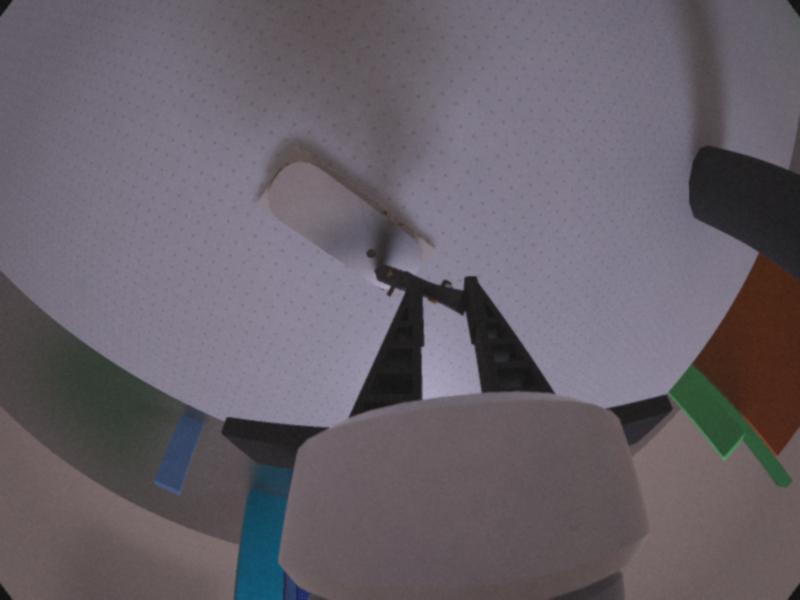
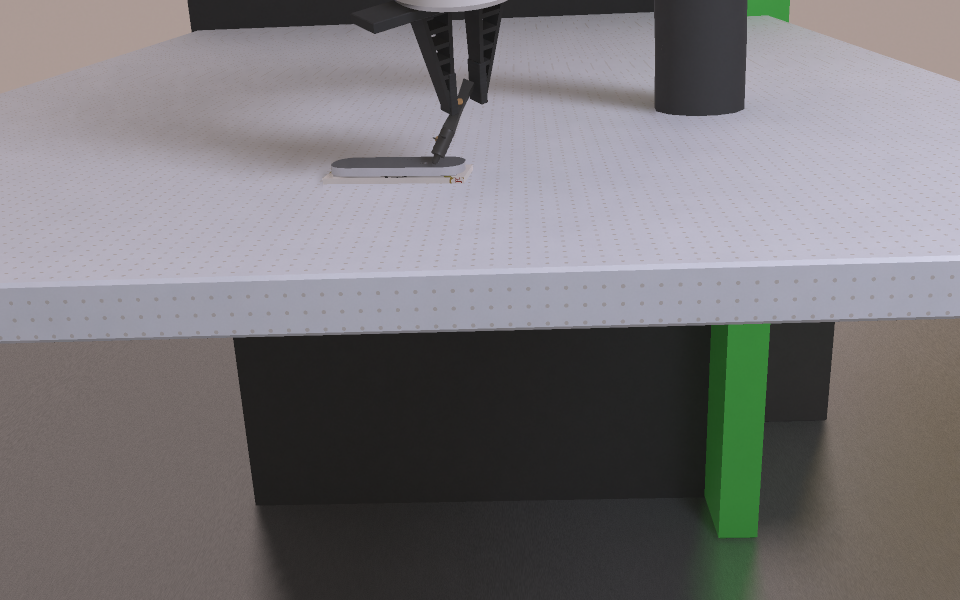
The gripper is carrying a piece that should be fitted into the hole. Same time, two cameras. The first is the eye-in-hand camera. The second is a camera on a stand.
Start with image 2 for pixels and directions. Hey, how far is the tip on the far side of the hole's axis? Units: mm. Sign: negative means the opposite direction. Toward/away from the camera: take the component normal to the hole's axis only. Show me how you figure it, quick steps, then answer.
Image 2: tip at (433, 163), hole at (423, 163)
Image 1: tip at (376, 270), hole at (371, 253)
Let g be the gap along the axis, d the offset away from image 2's camera, and s the offset to the right in image 2
s ≈ 6.2 mm
In image 2 it looks -0.6 mm out along the axis: 0.98 g + 0.21 d = -0.6
In image 1 it looks 8.9 mm out along the axis: 0.34 g - 0.79 d + 0.51 s = 8.9
Solving: g = 0.9 mm, d = -6.9 mm
=> -6.9

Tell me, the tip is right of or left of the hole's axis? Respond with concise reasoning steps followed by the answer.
Tip at (433, 163), hole at (423, 163)
Gap along the axis ≈ 0.8 mm
Pushed straight in, it lands at (433, 164)
Its miss has a component of 10.1 px right
Scale that way ≈ 1.63 px/mm
Offset = 10.1 / 1.63 = 6.2 mm
=> right

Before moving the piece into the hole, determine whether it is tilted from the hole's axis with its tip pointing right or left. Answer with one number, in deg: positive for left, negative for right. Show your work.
Tip at (433, 163)
50 mm back along its center line: (466, 89)
If it were straight, that would be at (429, 80)
The difference has a component of 37.6 px right
At about 1.66 px/mm, that's 37.6 / 1.66 = 22.7 mm
Its rear end leans asin(22.7 / 50) = 27° that way, so its tip points left
=> 27

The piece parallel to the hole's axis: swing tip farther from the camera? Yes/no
yes
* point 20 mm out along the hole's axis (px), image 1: (373, 269)
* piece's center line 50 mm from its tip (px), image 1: (454, 299)
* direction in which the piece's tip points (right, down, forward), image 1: [-0.66, -0.29, 0.69]
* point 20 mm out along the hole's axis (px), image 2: (421, 130)
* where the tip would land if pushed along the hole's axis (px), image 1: (376, 270)
